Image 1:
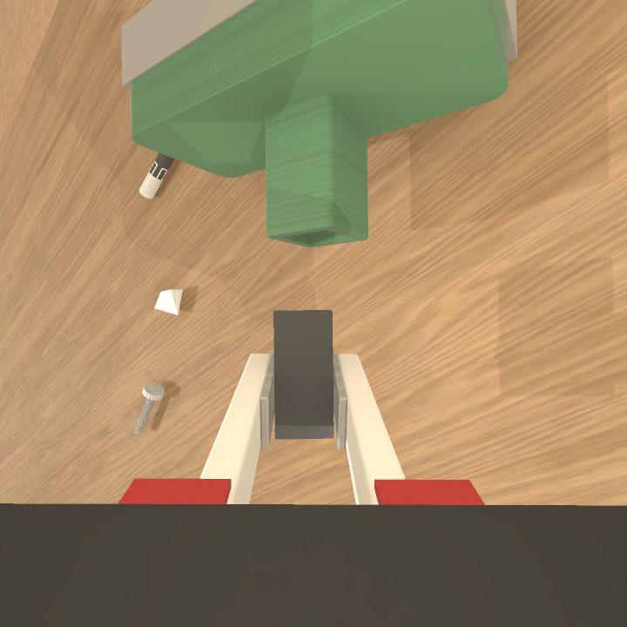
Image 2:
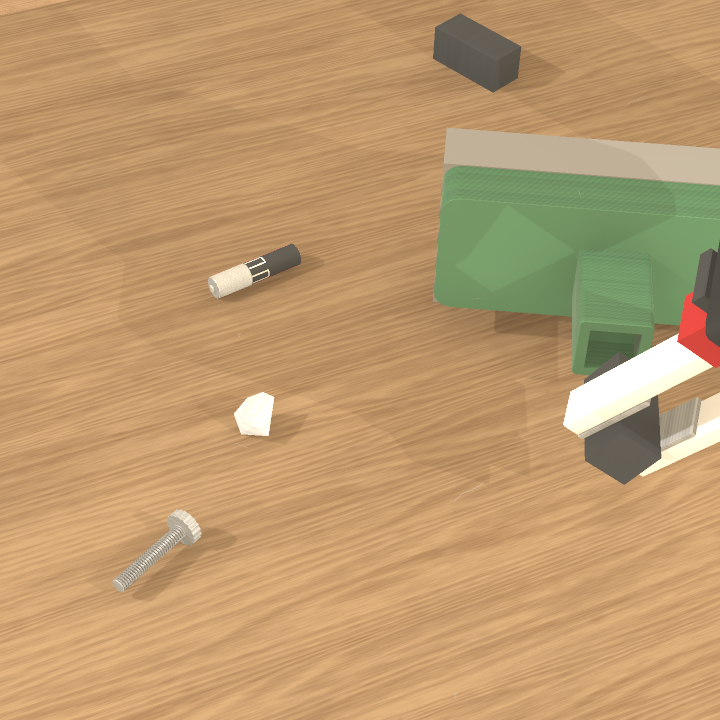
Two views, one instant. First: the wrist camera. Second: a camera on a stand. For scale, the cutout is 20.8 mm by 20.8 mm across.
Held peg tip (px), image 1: (303, 310)
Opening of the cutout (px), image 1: (318, 238)
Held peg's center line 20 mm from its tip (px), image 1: (303, 365)
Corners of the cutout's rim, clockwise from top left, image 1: (281, 237), (327, 230), (354, 239), (311, 245)
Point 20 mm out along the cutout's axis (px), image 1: (319, 289)
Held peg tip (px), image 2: (620, 378)
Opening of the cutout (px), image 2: (612, 351)
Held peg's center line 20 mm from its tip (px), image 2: (621, 414)
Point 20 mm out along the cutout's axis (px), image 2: (613, 385)
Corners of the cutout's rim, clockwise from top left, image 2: (590, 330), (642, 334), (634, 371), (583, 367)
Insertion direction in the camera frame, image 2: [0.09, -0.69, 0.72]
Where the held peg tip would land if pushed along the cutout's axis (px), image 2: (618, 329)
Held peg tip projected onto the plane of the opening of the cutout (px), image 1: (302, 232)
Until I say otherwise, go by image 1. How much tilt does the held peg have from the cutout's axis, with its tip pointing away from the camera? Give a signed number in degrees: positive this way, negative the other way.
0.0
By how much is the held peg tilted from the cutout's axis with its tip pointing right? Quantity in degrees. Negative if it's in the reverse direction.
0.0
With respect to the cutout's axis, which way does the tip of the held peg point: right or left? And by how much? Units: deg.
0.0 degrees
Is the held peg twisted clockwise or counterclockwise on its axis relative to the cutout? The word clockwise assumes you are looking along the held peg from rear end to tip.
Clockwise
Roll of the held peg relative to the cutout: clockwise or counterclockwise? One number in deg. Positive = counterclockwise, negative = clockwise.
-35.2
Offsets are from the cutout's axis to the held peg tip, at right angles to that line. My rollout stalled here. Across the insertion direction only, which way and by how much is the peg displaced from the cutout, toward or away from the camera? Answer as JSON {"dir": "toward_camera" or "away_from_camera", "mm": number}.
{"dir": "toward_camera", "mm": 10.5}
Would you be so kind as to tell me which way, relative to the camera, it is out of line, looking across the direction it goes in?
Toward the camera
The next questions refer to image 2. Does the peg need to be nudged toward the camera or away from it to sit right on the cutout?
Away from it
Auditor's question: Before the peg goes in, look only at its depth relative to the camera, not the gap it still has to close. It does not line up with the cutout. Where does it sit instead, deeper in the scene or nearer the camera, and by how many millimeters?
Nearer the camera, 11.9 mm
